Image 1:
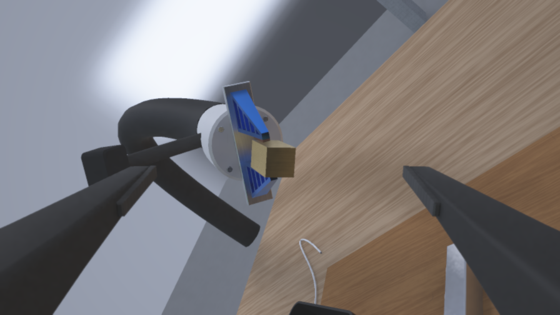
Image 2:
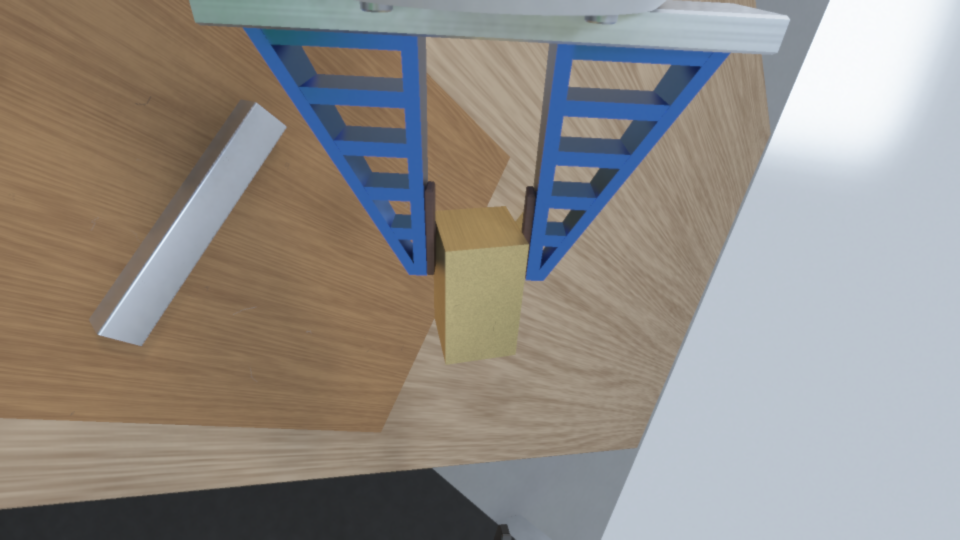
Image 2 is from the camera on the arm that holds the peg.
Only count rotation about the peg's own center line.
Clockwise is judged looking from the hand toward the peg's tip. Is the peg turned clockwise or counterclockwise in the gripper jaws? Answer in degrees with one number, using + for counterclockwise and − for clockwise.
15

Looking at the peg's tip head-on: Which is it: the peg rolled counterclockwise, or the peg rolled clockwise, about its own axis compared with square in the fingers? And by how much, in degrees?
clockwise, 15°

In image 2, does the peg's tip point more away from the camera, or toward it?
away

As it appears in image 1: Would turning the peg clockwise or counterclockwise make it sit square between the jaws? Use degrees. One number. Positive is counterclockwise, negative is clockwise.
15

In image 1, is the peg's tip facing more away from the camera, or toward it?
toward
